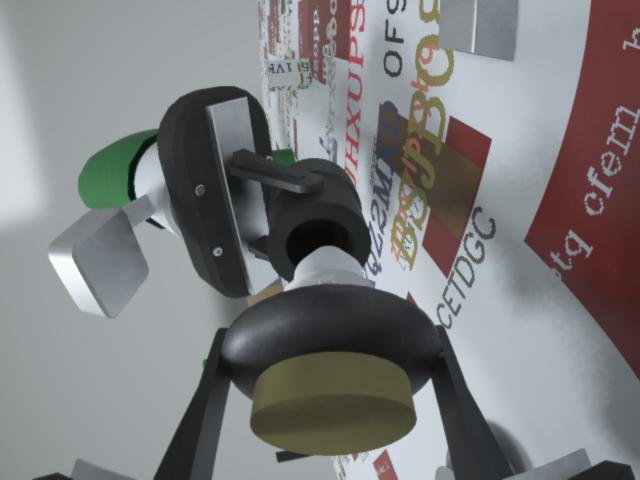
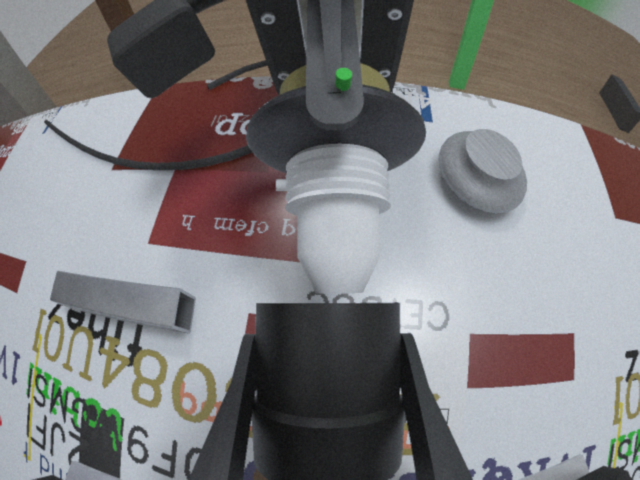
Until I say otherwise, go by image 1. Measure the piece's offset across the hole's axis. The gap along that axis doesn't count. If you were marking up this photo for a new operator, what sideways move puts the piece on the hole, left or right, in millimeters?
Left, 2.6 mm
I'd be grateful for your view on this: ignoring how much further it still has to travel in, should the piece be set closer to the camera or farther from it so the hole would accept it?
closer
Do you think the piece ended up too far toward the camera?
No
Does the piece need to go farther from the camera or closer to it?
Closer to the camera, by 3.4 mm.
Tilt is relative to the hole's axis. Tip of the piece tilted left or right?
Right
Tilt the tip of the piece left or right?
Left
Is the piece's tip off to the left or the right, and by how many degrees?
The right, 4.0°
